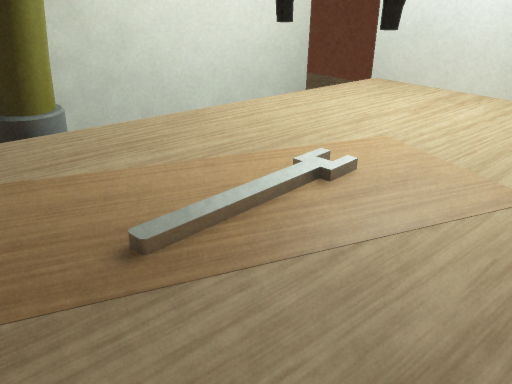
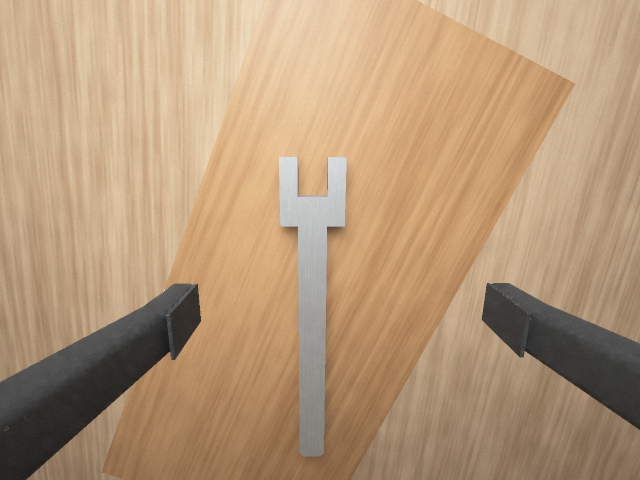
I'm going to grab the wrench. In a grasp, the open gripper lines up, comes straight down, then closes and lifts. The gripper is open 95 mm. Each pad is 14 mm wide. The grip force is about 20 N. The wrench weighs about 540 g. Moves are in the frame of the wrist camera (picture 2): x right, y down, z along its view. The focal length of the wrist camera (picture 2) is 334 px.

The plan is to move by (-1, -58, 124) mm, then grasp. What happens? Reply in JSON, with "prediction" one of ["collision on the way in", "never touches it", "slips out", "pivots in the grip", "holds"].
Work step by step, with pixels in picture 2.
Open fingertips: (262, 186) and (396, 187)
Their height above the table: 3 mm
Way in: clear.
The fingers overlap it by 9 mm from their tips.
Width at the pads: 45 mm
Once gripped, the pads press on it head-on.
Weight: about 540 g
Center of mass: (312, 307), 88 mm horizontally from the middle of where it's gripped
That's more twist than the pads can resist.
Answer: {"prediction": "pivots in the grip"}
